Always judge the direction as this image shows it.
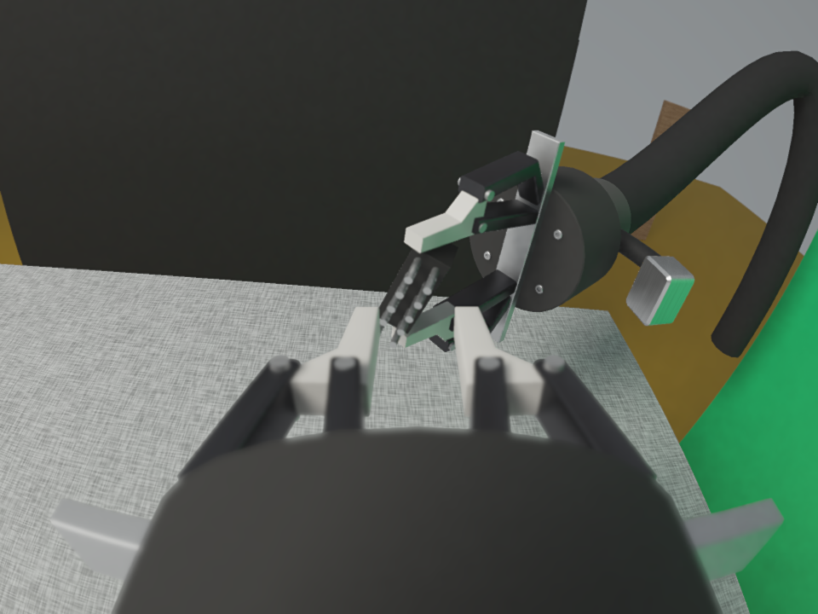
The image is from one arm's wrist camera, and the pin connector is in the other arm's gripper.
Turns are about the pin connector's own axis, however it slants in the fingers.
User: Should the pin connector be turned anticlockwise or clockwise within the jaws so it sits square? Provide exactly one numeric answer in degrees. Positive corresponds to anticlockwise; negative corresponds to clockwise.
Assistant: +18
